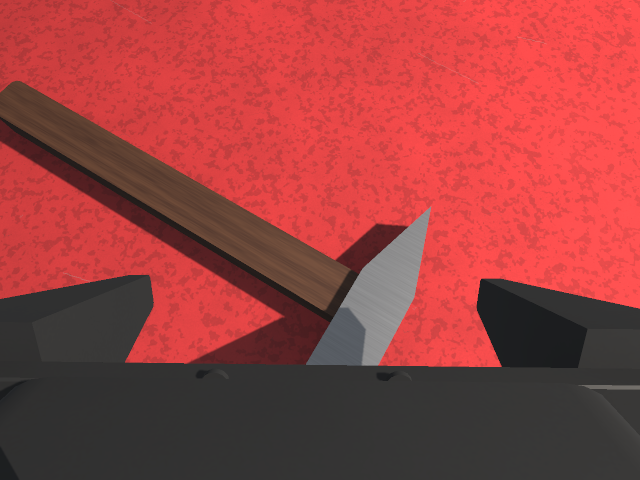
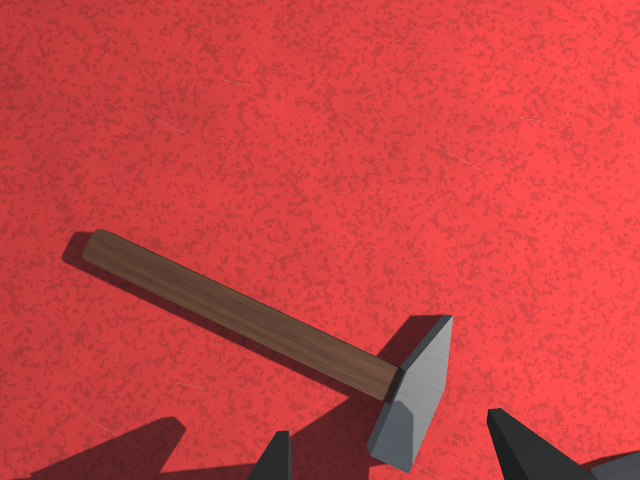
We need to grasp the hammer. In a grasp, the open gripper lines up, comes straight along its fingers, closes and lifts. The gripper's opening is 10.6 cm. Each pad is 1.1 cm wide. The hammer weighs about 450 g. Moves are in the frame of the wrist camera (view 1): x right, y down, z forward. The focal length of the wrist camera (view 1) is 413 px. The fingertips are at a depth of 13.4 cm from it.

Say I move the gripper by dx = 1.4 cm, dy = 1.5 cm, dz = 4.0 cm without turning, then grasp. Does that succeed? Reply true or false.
false
